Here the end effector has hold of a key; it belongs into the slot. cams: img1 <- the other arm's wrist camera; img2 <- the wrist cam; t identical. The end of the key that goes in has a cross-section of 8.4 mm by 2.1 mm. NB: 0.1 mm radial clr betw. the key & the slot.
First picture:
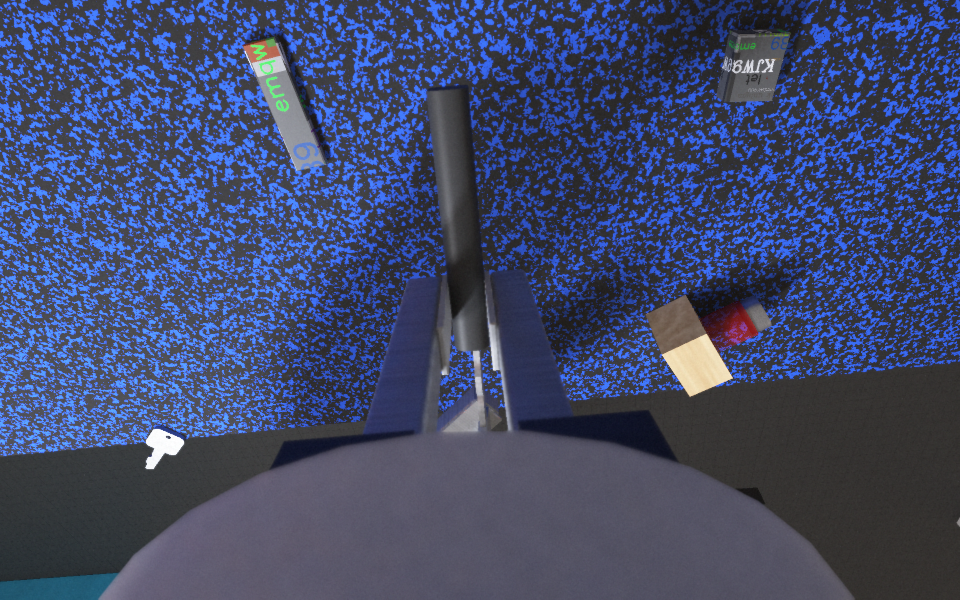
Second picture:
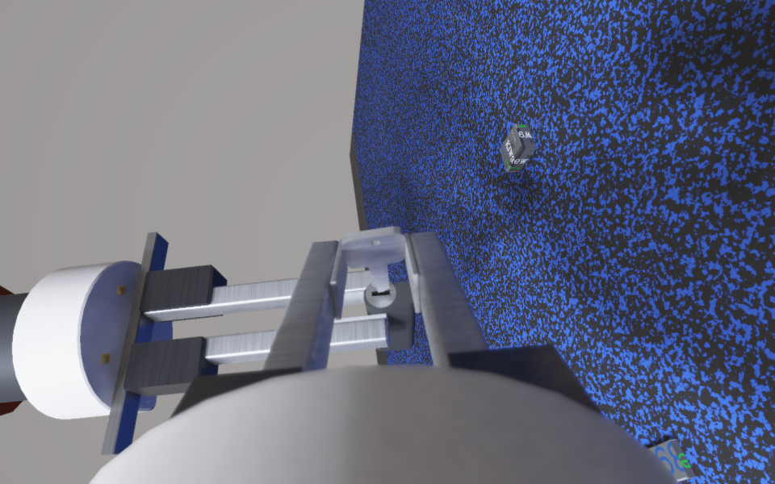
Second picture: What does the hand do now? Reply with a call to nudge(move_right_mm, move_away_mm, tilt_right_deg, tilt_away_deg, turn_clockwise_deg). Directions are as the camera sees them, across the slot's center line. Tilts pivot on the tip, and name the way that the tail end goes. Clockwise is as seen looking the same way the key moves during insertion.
nudge(0.0, 0.0, 0, 0, 4)
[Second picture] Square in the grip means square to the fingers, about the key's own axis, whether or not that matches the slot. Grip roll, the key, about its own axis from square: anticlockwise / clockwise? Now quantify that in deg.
4.2° anticlockwise
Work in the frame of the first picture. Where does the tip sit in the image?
(476, 349)
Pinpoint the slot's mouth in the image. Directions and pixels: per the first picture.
(475, 338)
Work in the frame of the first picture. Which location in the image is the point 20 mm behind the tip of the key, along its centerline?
(481, 399)
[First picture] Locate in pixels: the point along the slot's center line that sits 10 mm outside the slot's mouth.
(477, 364)
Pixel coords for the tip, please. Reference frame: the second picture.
(380, 289)
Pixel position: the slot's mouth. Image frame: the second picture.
(380, 293)
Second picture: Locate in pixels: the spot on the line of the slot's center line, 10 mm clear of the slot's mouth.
(379, 284)
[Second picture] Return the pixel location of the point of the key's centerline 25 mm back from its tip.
(377, 266)
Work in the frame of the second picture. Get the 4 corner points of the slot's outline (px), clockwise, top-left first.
(371, 291), (389, 290), (390, 294), (371, 296)
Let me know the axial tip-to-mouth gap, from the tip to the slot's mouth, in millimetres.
4
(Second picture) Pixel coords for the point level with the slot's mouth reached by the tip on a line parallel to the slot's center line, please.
(380, 293)
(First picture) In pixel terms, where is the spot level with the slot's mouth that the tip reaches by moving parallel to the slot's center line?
(475, 338)
